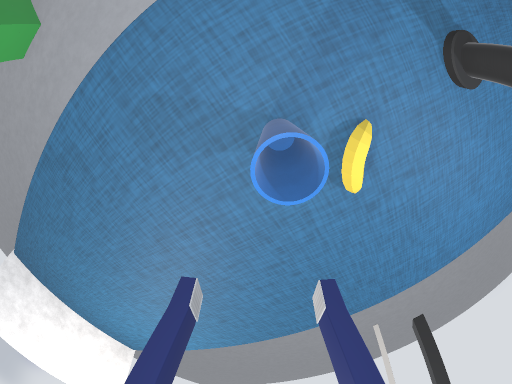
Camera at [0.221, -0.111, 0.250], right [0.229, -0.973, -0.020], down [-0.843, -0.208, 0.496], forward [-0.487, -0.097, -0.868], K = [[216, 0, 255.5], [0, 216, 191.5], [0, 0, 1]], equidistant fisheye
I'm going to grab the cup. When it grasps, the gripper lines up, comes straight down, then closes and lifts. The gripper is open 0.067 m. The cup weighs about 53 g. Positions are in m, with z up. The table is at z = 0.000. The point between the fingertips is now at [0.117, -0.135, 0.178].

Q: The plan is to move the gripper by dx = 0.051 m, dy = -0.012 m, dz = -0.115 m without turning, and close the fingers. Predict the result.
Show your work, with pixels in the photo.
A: Open fingertips: [248, 146] and [321, 148]
Their height above the table: 0.063 m
Way in: clear.
The fingers overlap it by 0.041 m from their tips.
Width at the pads: 0.055 m
Once gripped, the pads press on it about 5° from head-on.
Weight: about 53 g
Center of mass: [283, 149], 0.007 m horizontally from the middle of where it's gripped
The pads can hold that.
Answer: It's held firmly, and lifts cleanly.

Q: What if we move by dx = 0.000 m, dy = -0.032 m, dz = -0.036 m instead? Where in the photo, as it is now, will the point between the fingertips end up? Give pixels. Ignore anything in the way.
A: [301, 254]

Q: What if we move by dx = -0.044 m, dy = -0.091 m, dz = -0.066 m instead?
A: [334, 269]

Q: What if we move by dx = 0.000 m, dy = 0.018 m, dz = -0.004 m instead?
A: [227, 280]

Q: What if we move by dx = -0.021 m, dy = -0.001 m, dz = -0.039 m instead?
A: [254, 263]
